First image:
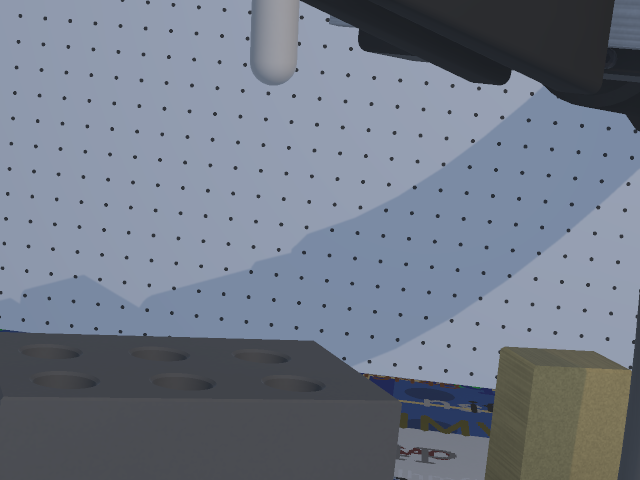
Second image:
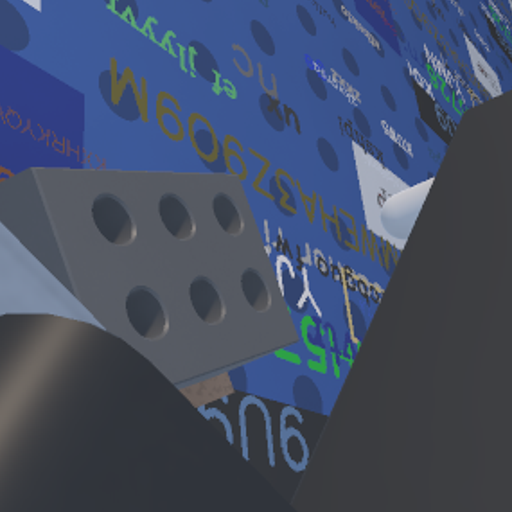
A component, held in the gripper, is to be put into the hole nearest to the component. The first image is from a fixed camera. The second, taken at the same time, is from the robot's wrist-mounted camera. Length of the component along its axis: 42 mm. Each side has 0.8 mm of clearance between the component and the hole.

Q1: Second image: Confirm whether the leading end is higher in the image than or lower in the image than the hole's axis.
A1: lower
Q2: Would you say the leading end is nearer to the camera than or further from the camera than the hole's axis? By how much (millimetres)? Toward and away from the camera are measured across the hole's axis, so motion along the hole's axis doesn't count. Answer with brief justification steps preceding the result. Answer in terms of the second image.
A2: The second image: leading end at (383, 224), hole at (148, 312)
The first image: leading end at (272, 85), hole at (261, 356)
Let g be the gap along the axis, d the offset away from the second image's camera, and s the offset downward in the second image
s ≈ 2.6 mm
In the second image it looks 41.1 mm out along the axis: 0.8 g + 0.6 d - 0.01 s = 41.1
In the first image it looks -2.8 mm across the axis (right is positive): -0.9 d - 0.43 s = -2.8
Solving: g = 50.0 mm, d = 1.9 mm
Answer: 1.9 mm further
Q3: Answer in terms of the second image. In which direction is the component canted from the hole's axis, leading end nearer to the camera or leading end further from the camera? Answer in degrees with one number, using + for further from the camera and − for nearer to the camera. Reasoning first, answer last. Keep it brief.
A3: Leading end at (383, 224)
10 mm back along its center line: (432, 203)
If it were straight, that would be at (431, 203)
The difference has a component of 1.1 px further from the camera
At about 1.75 px/mm, that's 1.1 / 1.75 = 0.6 mm
Its tail end leans asin(0.6 / 10) = 3° that way, so its leading end points nearer to the camera
Answer: -3
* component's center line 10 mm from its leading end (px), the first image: (274, 29)
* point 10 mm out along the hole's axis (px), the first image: (266, 303)
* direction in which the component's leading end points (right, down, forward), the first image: [-0.04, 0.99, 0.15]
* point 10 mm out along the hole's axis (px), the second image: (191, 293)
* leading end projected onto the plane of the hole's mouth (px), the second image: (159, 322)
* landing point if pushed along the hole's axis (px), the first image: (246, 352)
